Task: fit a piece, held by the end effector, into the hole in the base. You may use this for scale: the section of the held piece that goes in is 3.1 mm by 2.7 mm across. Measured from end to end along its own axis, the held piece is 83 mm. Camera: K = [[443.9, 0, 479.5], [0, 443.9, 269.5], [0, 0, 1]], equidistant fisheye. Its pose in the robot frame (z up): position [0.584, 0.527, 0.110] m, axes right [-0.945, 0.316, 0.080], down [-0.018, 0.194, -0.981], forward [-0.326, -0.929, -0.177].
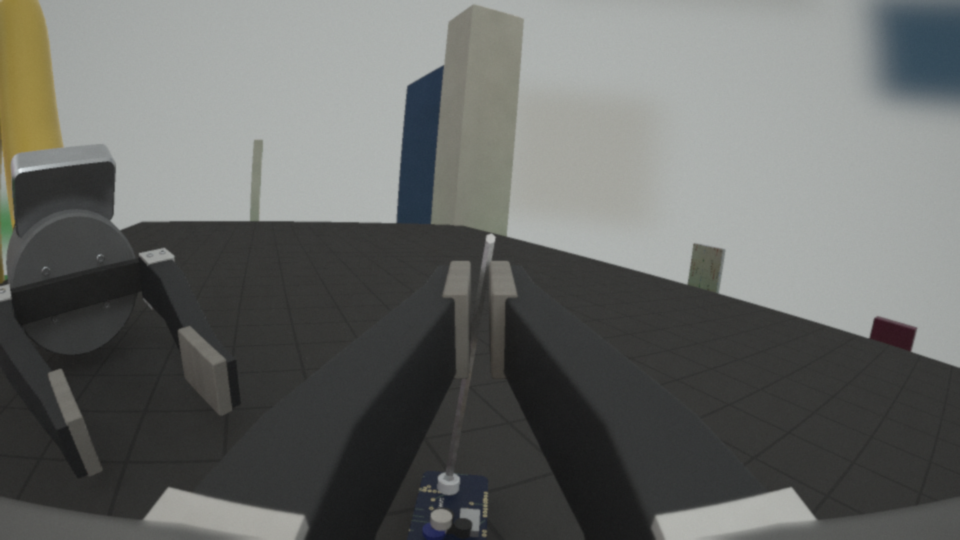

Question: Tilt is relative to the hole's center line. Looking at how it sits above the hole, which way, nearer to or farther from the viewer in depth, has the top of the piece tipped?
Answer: Away from the viewer
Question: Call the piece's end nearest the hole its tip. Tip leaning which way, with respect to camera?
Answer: Toward the camera.
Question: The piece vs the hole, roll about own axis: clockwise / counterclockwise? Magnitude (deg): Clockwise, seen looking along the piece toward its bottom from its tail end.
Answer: Hard to tell from this view: somewhere between 28° clockwise and 16° counterclockwise. A closer look or another angle would help.
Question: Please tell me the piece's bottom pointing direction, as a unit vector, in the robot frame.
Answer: [0.12, 0.08, -0.99]
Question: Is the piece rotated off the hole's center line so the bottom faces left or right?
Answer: Left
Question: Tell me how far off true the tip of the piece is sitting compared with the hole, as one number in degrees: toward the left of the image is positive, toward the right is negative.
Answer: 5°
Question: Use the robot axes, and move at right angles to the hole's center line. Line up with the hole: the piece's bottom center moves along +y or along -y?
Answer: +y
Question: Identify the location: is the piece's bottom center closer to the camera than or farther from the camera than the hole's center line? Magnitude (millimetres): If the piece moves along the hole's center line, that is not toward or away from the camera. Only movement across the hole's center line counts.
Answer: 1 mm farther
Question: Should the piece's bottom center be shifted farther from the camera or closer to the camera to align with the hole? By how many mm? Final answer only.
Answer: 1 mm closer
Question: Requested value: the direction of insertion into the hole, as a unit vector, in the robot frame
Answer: [0.00, 0.00, -1.00]
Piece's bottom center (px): [449, 474]
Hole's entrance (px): [448, 477]
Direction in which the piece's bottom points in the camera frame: [-0.17, 0.98, 0.06]
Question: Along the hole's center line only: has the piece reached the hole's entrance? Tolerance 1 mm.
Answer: Yes
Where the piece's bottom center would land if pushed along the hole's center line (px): [449, 475]
